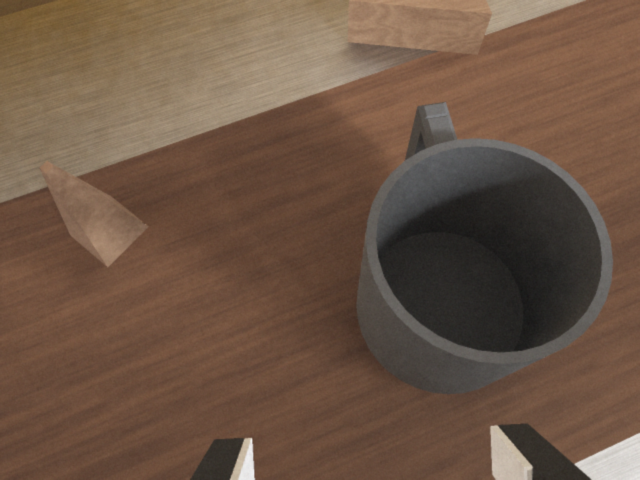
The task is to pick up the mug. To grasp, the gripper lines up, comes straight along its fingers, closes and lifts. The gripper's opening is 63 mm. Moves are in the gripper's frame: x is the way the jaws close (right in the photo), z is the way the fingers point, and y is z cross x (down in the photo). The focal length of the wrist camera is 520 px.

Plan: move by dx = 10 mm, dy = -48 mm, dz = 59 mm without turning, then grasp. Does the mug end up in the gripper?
Yes.

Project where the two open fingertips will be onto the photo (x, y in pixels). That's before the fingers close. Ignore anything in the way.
(293, 262) and (460, 253)

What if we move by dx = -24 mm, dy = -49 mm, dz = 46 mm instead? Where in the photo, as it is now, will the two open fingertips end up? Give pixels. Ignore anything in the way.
(193, 267) and (372, 257)

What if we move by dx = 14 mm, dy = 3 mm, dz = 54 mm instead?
(311, 399) and (481, 391)

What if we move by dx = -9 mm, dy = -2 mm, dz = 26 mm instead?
(236, 418) and (436, 408)
